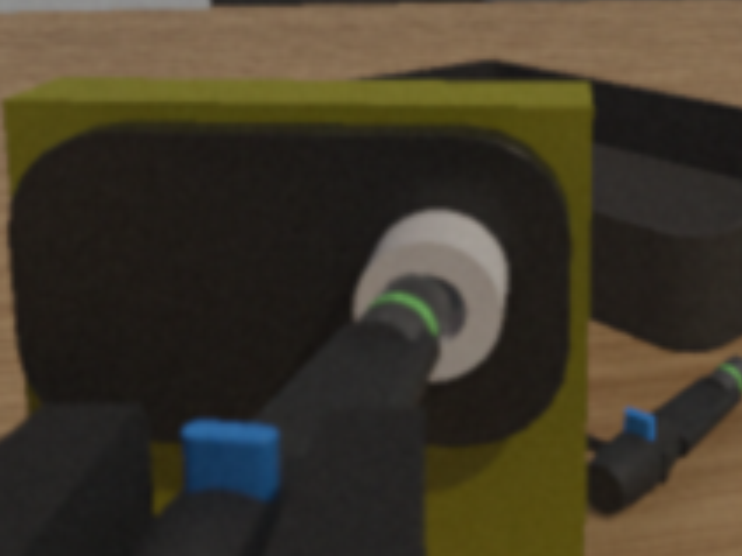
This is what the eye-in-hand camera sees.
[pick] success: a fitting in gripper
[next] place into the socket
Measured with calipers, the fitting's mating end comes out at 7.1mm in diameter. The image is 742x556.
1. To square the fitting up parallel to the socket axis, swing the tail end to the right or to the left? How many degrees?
7.7 degrees right
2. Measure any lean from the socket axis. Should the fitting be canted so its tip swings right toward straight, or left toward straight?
Left
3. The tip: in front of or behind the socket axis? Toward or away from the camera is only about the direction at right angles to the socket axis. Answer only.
In front
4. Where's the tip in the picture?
[415, 307]
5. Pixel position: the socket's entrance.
[428, 311]
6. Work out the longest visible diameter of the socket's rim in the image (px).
78
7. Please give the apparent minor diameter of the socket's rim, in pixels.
73
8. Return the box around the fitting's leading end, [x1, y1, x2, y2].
[380, 272, 451, 342]
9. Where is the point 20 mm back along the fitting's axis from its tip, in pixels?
[346, 405]
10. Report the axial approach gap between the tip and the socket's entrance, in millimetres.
8.1
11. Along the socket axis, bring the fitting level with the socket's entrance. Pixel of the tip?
[426, 276]
